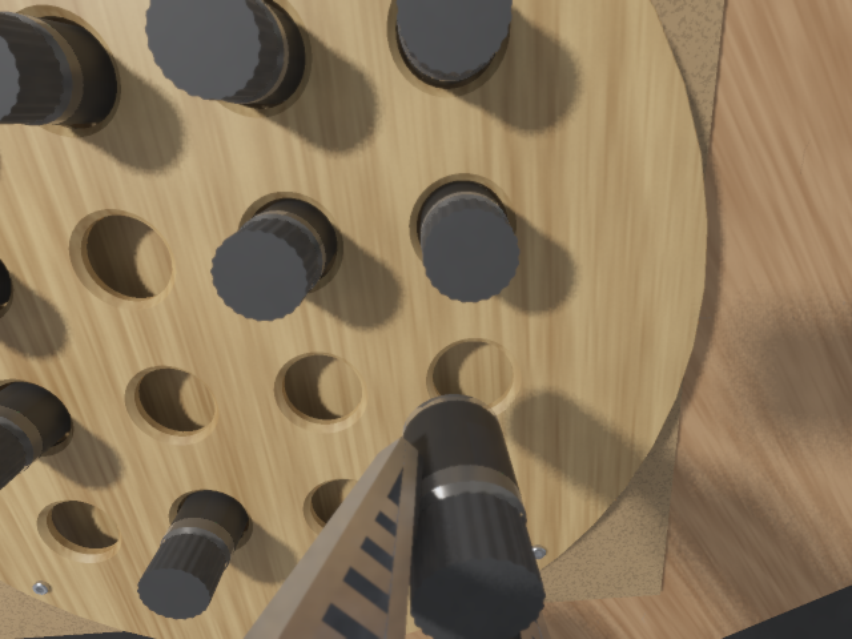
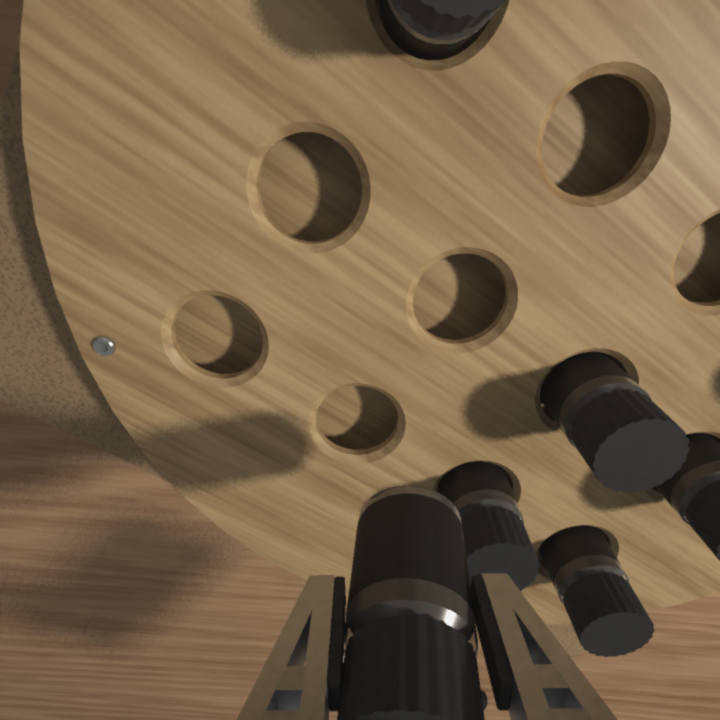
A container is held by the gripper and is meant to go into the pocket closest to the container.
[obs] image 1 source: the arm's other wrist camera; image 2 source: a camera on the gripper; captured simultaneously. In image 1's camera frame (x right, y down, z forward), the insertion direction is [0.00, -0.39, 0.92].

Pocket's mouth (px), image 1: [473, 381]
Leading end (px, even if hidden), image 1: [450, 429]
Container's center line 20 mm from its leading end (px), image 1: [461, 499]
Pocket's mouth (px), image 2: [357, 425]
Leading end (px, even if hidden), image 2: [409, 517]
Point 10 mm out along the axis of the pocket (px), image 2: [356, 447]
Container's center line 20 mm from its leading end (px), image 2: [409, 607]
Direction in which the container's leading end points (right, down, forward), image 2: [0.09, -0.45, 0.89]
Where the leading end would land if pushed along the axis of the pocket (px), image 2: [397, 422]
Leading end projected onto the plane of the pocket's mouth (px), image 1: [445, 356]
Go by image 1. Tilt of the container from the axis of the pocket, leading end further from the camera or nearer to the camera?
Nearer
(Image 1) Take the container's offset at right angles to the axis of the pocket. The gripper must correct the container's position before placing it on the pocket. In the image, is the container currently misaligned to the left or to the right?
To the left
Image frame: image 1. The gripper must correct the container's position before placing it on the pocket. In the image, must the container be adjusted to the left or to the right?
To the right
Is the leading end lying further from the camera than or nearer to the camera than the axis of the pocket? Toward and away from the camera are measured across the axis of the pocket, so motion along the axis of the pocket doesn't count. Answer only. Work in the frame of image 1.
Nearer
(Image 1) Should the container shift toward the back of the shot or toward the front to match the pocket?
Toward the back
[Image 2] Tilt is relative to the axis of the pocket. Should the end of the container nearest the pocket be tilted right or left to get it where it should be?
left
